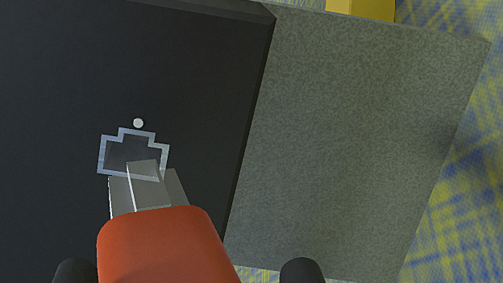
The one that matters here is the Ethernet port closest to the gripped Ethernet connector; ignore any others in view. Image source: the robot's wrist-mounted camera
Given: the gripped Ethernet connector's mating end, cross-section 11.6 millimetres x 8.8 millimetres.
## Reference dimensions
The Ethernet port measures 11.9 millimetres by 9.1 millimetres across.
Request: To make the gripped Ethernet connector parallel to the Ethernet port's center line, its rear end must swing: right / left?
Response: left
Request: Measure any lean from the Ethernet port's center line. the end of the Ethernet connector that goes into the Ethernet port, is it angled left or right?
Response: left
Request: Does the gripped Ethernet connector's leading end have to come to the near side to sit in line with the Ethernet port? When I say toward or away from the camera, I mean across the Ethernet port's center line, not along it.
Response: no
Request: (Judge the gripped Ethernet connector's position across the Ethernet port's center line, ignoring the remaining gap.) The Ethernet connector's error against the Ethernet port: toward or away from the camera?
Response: Toward
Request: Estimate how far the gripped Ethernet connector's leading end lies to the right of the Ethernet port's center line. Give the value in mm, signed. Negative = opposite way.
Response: 2.9
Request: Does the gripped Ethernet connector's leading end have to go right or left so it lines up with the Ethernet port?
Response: left
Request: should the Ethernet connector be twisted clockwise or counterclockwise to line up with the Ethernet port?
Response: clockwise
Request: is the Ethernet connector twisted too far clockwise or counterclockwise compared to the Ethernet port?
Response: counterclockwise
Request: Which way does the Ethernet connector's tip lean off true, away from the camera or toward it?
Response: Away
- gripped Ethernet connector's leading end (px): (142, 188)
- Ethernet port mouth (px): (132, 158)
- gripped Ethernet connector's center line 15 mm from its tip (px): (155, 241)
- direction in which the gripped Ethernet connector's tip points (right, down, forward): [-0.23, -0.24, 0.94]
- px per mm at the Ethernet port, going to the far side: 4.2
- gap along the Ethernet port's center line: 13.3 mm
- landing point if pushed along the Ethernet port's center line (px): (148, 151)
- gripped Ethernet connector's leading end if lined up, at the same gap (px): (123, 196)
